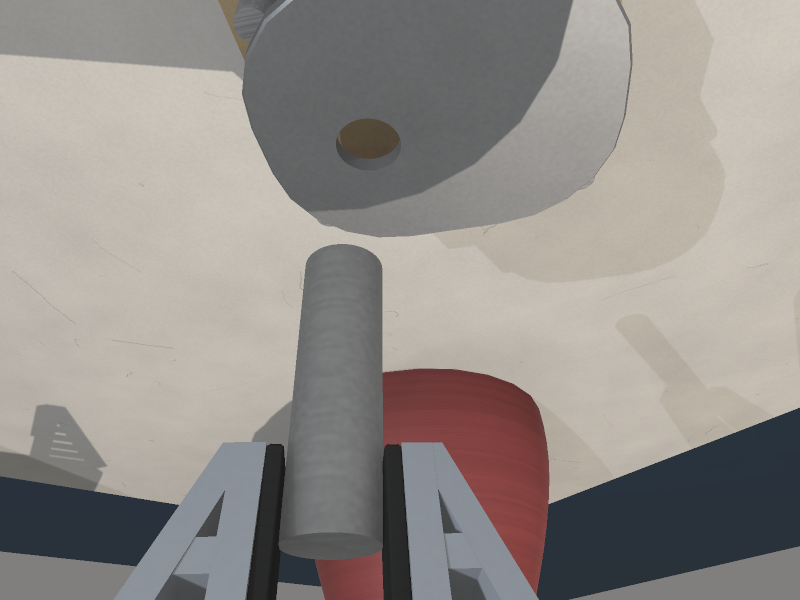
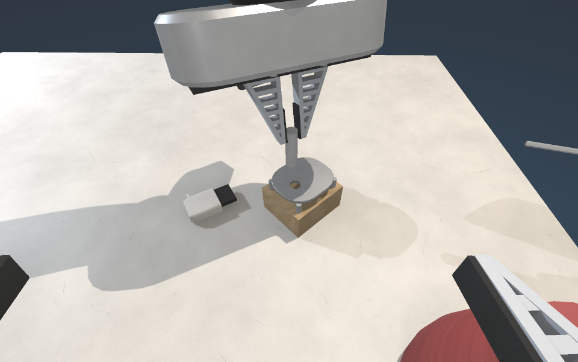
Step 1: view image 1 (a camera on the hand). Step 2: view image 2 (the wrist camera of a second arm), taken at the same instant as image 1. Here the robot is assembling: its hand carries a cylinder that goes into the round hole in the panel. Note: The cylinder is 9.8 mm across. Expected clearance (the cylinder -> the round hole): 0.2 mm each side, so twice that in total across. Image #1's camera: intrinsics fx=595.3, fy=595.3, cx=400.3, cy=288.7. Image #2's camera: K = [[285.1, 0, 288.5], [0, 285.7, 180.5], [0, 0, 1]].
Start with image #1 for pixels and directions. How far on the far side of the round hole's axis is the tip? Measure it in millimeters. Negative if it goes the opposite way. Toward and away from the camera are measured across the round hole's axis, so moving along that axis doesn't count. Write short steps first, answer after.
Image #1: tip at (344, 269), round hole at (368, 145)
Image #2: tip at (291, 163), round hole at (295, 184)
Let g be the gap along the axis, d the offset away from image #1's camera, and s the offset to the right in image #1
s ≈ -2.9 mm
In image #1 it looks 15.5 mm out along the axis: 0.63 g + 0.78 d + 0.02 s = 15.5
In image #2 it looks 17.9 mm out along the axis: 0.68 g - 0.65 d + 0.34 s = 17.9
Solving: g = 26.4 mm, d = -1.4 mm
So: -1.4
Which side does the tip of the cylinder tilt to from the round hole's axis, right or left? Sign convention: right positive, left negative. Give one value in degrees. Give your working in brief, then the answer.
Tip at (344, 269)
30 mm back along its center line: (332, 507)
If it were straight, that would be at (332, 507)
The difference has a component of 0.0 px right
At about 10.29 px/mm, that's 0.0 / 10.29 = 0.0 mm
Its rear end leans asin(0.0 / 30) = 0° that way
So: 0
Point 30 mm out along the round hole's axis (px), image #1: (365, 299)
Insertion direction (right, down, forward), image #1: [-0.02, -0.79, 0.61]
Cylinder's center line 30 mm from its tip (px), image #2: (291, 134)
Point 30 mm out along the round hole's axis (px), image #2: (295, 160)
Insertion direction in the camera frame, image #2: [0.01, 0.69, 0.72]
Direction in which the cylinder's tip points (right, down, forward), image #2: [0.01, 0.69, 0.72]
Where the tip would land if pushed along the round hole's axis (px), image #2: (291, 184)
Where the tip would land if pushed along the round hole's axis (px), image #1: (350, 137)
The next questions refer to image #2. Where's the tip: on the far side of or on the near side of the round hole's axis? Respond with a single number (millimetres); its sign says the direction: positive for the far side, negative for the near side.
-0.1
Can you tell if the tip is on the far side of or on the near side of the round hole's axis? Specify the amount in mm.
Near side, 0.1 mm
